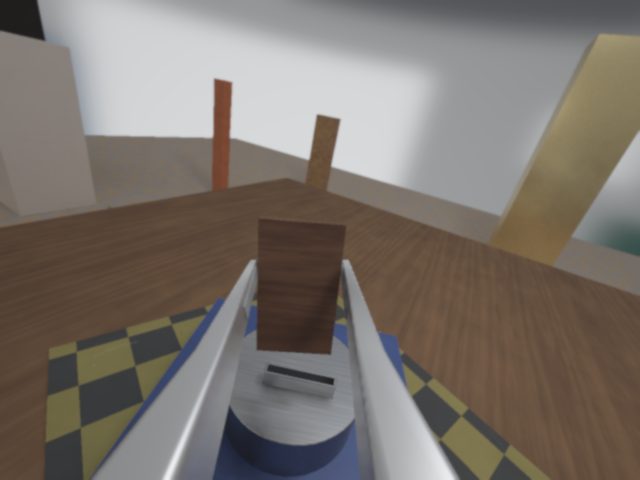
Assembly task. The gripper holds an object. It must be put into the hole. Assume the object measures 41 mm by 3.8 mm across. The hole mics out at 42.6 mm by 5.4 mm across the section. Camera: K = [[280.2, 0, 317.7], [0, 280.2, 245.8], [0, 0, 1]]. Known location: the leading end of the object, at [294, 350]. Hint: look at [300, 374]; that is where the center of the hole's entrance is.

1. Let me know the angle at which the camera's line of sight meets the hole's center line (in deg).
39 degrees

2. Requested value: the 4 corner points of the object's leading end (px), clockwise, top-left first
[257, 346], [330, 350], [331, 355], [256, 350]

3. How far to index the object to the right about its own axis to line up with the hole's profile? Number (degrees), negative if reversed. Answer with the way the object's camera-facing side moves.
-5

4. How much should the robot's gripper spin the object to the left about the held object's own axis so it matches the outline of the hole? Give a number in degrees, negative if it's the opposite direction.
5

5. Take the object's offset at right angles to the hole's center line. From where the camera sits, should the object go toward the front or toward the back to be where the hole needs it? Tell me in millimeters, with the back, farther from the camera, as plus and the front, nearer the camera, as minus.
+8.3 mm

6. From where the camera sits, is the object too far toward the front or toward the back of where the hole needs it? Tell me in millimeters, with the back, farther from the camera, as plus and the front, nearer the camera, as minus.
-8.3 mm

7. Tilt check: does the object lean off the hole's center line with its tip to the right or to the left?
right

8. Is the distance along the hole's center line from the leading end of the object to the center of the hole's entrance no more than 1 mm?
no

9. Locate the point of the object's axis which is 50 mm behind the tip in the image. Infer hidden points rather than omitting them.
[299, 267]

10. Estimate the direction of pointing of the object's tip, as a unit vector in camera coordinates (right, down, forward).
[-0.08, 0.94, 0.32]

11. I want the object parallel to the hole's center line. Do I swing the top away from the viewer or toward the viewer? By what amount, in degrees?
toward, 7 degrees

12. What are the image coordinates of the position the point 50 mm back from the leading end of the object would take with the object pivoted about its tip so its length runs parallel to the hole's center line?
[309, 275]

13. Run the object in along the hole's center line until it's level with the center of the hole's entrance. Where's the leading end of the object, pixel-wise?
[287, 383]

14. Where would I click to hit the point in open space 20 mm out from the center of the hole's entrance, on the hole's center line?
[306, 351]
